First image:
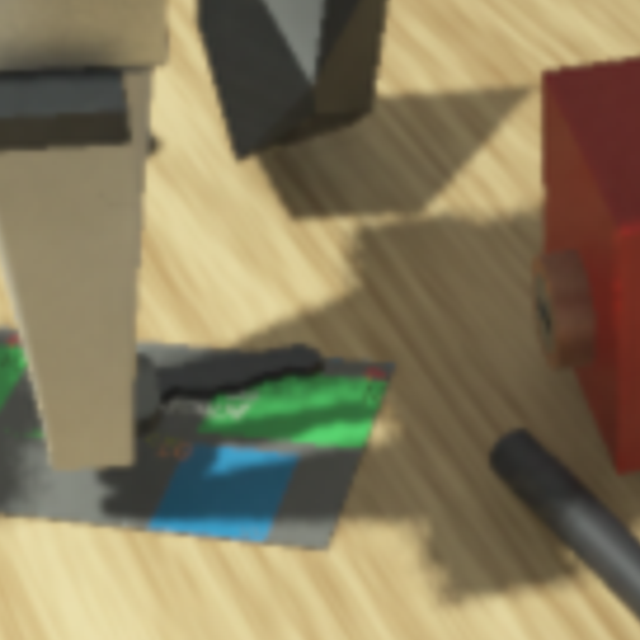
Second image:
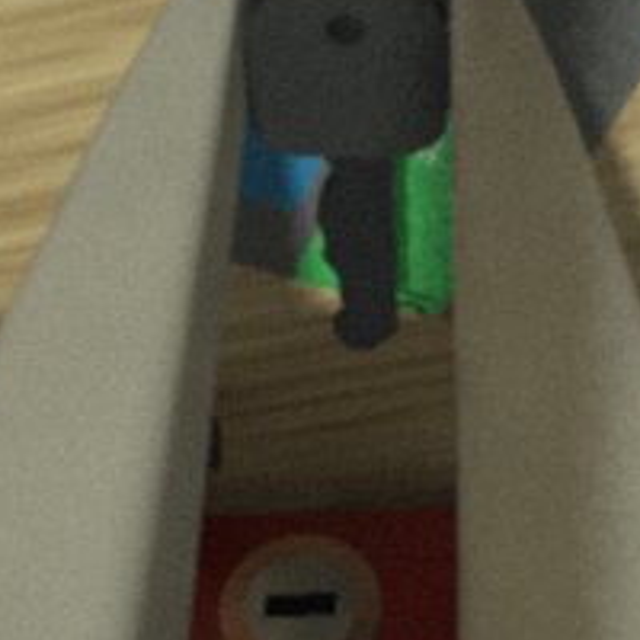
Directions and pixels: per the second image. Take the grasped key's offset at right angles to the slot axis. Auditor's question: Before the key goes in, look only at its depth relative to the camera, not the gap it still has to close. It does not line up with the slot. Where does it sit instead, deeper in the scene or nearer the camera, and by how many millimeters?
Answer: Deeper in the scene, 8.5 mm
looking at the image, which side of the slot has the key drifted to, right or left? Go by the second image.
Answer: right
